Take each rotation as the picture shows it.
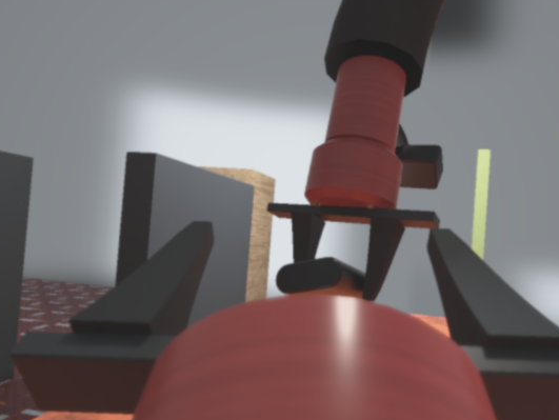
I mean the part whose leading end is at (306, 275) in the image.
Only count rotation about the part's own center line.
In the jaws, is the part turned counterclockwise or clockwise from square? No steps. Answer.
counterclockwise
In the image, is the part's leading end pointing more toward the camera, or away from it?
toward
